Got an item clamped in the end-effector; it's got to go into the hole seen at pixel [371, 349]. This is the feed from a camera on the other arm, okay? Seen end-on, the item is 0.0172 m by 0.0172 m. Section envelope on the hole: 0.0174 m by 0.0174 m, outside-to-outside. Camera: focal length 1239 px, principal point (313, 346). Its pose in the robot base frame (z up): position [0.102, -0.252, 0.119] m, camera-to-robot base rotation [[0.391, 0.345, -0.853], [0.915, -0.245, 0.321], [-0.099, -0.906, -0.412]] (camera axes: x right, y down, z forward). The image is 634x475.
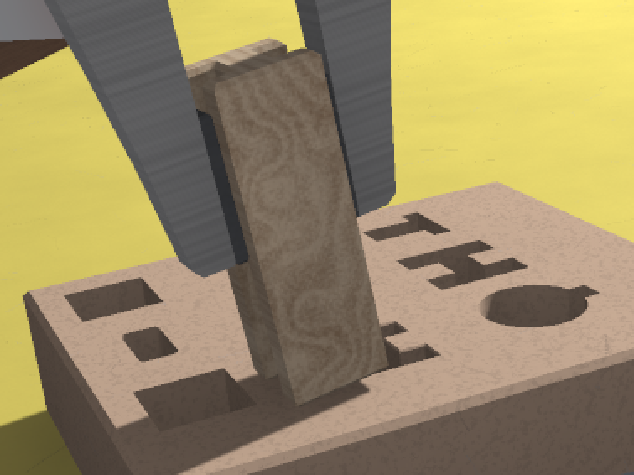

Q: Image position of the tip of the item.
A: (321, 371)
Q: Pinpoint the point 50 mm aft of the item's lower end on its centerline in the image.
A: (250, 85)
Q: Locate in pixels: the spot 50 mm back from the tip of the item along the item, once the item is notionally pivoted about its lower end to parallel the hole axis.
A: (289, 75)
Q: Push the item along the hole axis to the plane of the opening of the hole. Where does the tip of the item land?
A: (321, 378)
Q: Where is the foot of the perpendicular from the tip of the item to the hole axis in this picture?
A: (370, 343)
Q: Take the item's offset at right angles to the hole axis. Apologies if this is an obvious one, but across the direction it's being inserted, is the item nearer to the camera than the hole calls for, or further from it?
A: nearer
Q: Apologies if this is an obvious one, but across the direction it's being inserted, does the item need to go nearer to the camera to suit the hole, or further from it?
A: further
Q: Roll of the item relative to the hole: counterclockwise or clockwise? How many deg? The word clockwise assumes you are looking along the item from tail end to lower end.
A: counterclockwise, 3°
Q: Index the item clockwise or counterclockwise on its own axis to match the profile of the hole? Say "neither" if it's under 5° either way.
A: neither
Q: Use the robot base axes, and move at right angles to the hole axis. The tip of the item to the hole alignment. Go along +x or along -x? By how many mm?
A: -x, 5.4 mm
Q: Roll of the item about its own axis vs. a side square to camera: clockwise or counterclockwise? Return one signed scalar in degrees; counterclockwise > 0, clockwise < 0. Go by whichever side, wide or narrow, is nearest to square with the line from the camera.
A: 20
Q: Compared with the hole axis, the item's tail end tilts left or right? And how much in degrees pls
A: left, 7°
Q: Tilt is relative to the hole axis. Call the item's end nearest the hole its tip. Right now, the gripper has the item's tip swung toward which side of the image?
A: Right
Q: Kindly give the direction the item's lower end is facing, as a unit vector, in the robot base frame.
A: [0.00, 0.13, -0.99]
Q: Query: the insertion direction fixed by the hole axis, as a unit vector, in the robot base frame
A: [0.00, 0.00, -1.00]
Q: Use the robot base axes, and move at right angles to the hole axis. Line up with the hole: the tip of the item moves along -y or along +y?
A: +y
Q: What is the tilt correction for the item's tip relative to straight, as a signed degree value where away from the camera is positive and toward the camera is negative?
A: -3°
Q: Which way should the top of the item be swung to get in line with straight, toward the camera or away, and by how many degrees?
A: Away from the camera, 3°
